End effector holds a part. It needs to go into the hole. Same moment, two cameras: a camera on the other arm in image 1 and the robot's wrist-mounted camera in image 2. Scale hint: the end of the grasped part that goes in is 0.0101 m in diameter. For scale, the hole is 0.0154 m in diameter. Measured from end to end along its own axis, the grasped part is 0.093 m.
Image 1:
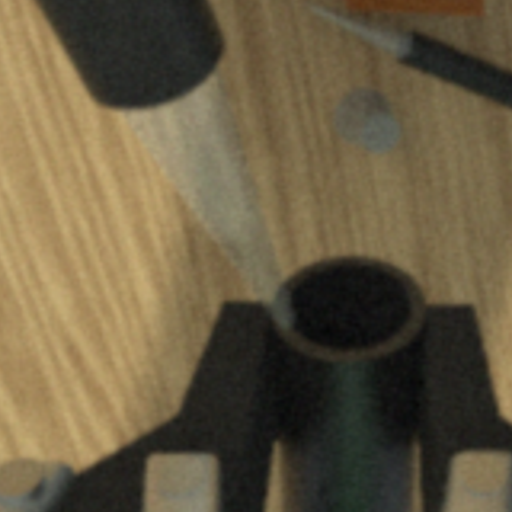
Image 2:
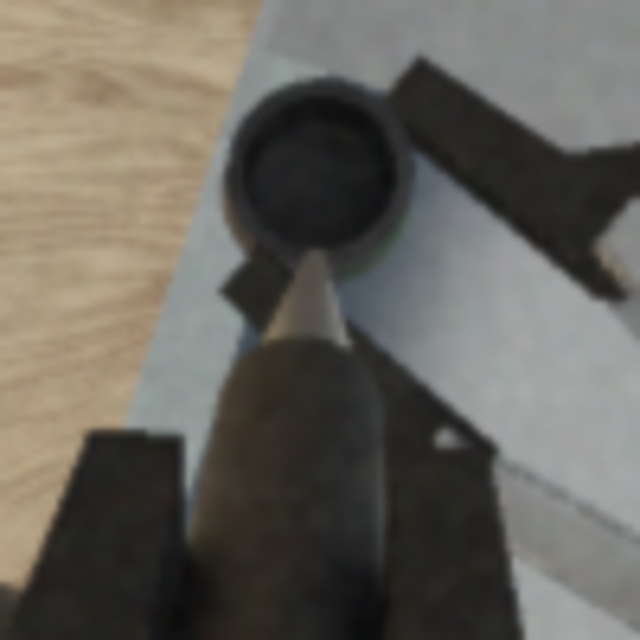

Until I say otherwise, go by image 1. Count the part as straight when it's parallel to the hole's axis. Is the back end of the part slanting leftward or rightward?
It slants leftward.
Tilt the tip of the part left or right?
Left
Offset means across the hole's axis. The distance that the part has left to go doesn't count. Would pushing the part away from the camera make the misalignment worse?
No
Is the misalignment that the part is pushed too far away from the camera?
No
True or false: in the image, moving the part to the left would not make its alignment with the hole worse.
False
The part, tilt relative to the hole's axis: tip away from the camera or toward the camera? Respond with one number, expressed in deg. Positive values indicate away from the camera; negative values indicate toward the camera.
8.7
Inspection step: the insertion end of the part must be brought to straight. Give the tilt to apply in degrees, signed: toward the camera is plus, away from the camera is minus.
8.7°
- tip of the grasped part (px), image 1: (287, 322)
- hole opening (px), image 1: (349, 305)
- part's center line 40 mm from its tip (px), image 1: (156, 61)
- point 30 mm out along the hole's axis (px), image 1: (350, 96)
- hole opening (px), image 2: (320, 172)
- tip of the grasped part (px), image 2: (314, 260)
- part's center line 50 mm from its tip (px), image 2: (294, 464)
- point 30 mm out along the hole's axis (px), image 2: (322, 156)
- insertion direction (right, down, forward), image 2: [-0.10, 0.10, 0.99]
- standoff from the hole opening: 2 mm
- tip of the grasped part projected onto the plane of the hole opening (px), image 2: (314, 260)
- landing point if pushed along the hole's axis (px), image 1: (287, 335)
